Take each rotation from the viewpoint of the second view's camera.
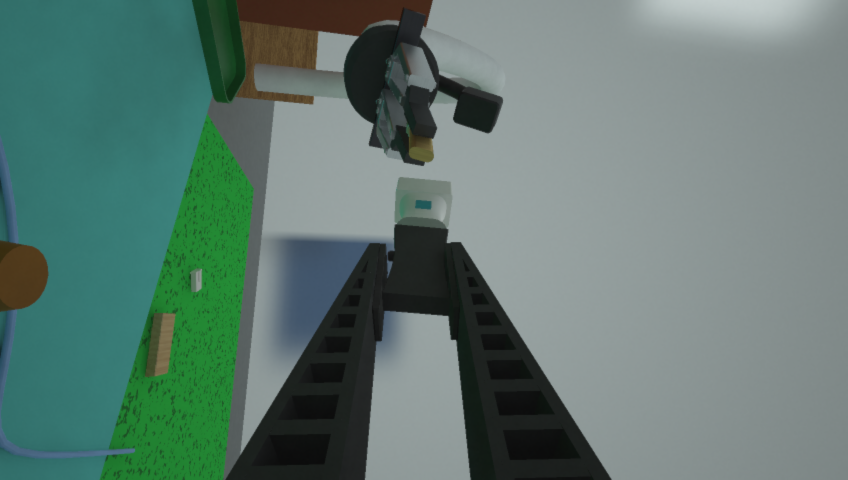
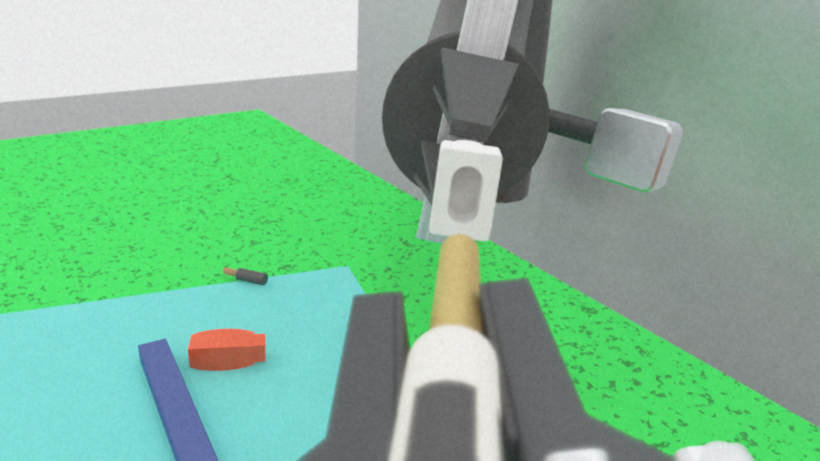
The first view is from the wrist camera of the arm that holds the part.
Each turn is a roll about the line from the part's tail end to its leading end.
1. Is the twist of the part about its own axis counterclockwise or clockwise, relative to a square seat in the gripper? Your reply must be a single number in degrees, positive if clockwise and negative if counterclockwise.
-5
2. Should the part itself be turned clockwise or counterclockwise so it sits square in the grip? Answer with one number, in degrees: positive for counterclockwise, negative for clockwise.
-5
